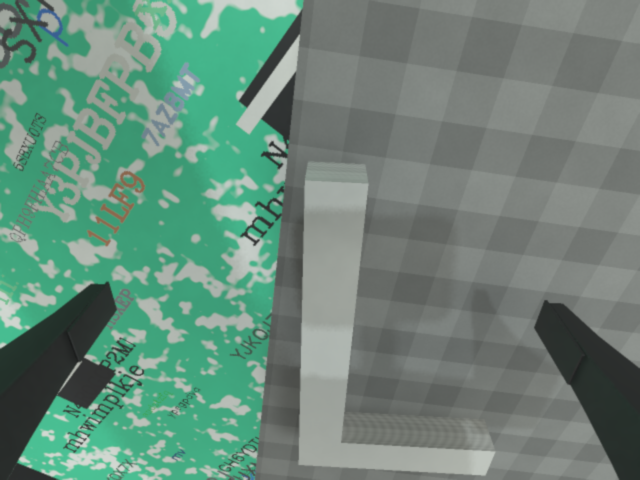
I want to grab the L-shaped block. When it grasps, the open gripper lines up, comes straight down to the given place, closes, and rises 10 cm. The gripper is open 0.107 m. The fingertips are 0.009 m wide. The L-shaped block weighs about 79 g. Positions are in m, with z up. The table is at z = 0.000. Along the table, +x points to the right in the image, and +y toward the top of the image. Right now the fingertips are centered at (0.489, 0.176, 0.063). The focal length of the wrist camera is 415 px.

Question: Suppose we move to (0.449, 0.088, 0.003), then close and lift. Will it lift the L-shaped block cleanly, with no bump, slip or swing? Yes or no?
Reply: Yes
